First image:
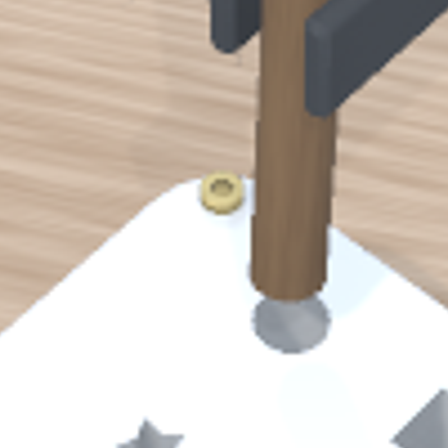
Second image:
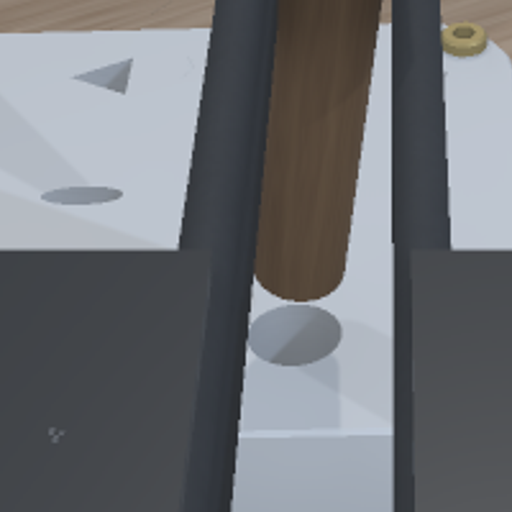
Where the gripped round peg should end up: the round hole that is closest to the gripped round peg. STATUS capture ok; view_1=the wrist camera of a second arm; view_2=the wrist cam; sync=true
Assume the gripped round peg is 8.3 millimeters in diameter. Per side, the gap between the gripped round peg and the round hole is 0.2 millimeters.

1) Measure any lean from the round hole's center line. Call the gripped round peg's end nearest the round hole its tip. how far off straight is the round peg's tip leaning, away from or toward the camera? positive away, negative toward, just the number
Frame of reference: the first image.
-14°
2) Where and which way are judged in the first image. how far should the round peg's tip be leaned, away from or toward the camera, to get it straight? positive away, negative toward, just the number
+14°
